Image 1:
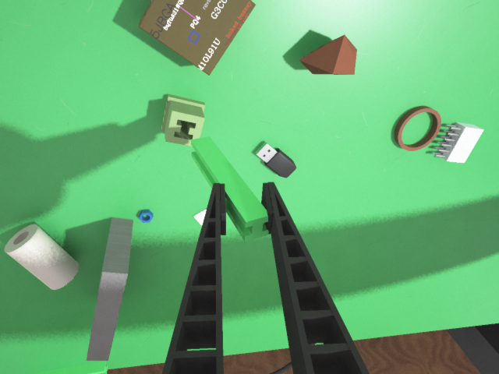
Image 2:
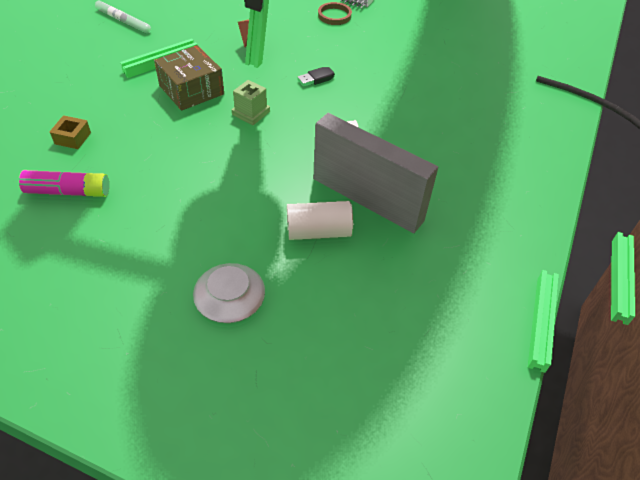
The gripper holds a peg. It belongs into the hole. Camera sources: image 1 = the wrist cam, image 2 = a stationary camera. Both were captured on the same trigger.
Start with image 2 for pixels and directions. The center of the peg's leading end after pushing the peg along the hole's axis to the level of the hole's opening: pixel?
(254, 84)
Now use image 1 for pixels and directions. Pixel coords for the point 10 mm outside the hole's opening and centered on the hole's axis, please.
(185, 136)
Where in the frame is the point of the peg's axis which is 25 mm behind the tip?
(215, 167)
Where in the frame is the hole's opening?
(184, 130)
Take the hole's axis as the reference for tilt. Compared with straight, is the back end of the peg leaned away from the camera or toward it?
Away from the camera
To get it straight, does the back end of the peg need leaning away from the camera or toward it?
Toward the camera
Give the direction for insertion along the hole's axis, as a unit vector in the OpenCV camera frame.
[-0.19, -0.54, 0.82]
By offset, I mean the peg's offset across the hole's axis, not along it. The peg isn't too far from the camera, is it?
Yes, it is.
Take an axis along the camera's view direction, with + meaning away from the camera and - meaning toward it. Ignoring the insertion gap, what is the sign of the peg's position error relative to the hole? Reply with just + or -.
+
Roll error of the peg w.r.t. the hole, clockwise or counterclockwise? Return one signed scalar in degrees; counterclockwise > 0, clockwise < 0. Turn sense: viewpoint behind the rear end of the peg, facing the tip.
+16.3
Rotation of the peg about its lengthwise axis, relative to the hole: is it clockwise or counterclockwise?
counterclockwise
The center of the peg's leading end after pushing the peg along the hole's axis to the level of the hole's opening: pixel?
(197, 132)
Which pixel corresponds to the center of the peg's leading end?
(200, 146)
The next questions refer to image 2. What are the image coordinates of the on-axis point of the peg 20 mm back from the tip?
(255, 41)
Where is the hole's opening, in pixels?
(249, 89)
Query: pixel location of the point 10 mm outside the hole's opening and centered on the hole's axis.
(249, 80)
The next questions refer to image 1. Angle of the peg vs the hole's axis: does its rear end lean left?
no
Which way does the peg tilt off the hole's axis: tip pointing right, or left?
left
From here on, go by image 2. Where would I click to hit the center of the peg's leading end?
(253, 64)
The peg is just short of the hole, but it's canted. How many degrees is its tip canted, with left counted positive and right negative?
+8.3°
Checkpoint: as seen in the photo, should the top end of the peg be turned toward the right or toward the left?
left
